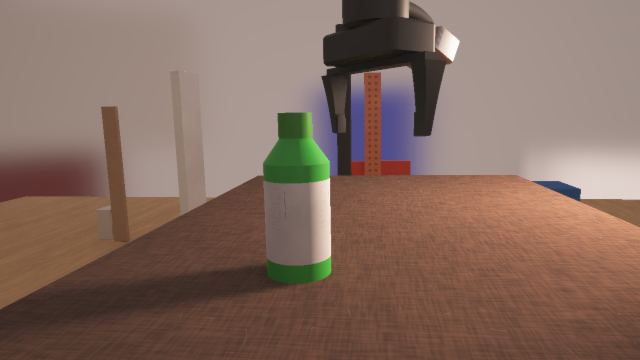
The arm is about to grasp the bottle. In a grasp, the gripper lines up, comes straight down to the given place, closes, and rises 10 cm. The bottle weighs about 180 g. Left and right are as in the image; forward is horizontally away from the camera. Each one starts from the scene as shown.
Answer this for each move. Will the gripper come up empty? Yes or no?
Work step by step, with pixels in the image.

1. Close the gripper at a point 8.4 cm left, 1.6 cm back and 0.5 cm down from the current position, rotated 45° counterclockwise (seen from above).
Open fingertips: [216, 144] and [329, 143]
Their height above the table: 11.0 cm
Way in: clear.
The fingers overlap it by 2.4 cm from their tips.
They meet a corner or a slope.
That's too steep for friction to hold.
Answer: Yes

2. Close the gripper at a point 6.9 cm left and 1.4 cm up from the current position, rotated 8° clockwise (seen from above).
Open fingertips: [272, 118] and [316, 118]
Their height above the table: 13.0 cm
Way in: clear.
The fingers overlap it by 0.5 cm from their tips.
Width at the pads: 2.7 cm
Once gripped, the pads press on it head-on.
Weight: about 180 g
Center of mass: [297, 206], 0.1 cm horizontally from the middle of where it's gripped
The pads can hold that.
Answer: No

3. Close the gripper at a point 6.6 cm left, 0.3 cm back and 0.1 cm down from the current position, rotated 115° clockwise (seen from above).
Open fingertips: [237, 139] and [350, 135]
Their height above the table: 11.4 cm
Way in: clear.
The fingers overlap it by 2.0 cm from their tips.
Width at the pads: 2.7 cm
Once gripped, the pads press on it head-on.
Weight: about 180 g
Center of mass: [297, 206], 0.0 cm horizontally from the middle of where it's gripped
The pads can hold that.
Answer: No

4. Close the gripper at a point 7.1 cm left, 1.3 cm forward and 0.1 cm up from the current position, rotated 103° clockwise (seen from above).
Open fingertips: [235, 135] and [340, 132]
Their height above the table: 11.7 cm
Way in: clear.
The fingers overlap it by 1.8 cm from their tips.
They only catch its edge, so the first finger pushes it aside.
Answer: Yes

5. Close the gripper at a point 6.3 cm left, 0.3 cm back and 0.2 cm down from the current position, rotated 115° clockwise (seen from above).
Open fingertips: [240, 140] and [353, 137]
Their height above the table: 11.3 cm
Way in: clear.
The fingers overlap it by 2.1 cm from their tips.
Width at the pads: 2.7 cm
Once gripped, the pads press on it head-on.
Weight: about 180 g
Center of mass: [297, 206], 0.0 cm horizontally from the middle of where it's gripped
The pads can hold that.
Answer: No
